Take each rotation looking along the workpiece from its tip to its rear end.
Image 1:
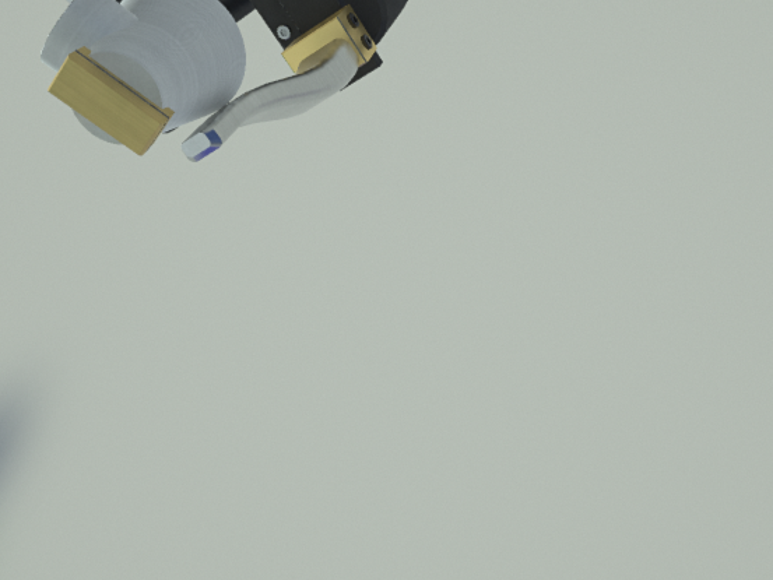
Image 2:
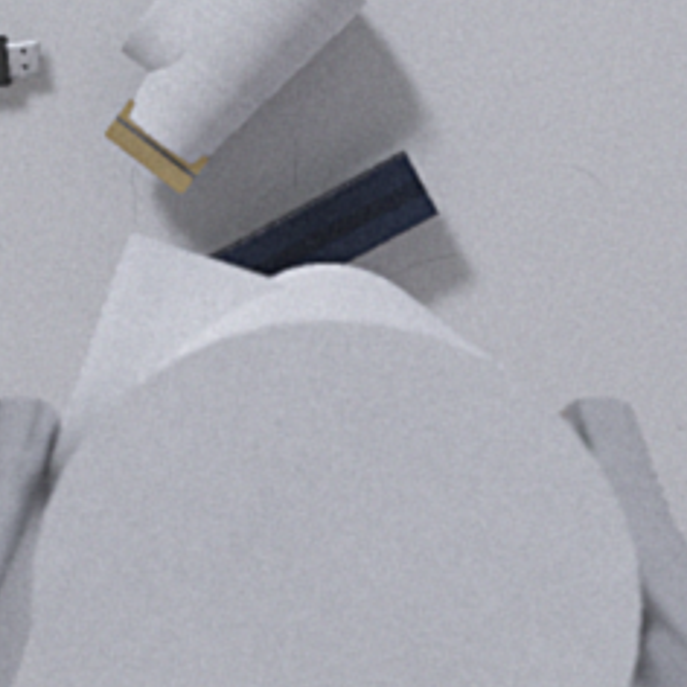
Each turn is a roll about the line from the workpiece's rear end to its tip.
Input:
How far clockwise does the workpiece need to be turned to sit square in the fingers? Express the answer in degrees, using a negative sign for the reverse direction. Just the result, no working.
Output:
19
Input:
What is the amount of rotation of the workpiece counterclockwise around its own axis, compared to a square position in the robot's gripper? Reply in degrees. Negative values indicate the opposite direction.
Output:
19
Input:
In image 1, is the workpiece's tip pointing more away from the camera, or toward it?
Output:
Toward
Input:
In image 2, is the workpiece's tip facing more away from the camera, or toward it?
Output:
Away
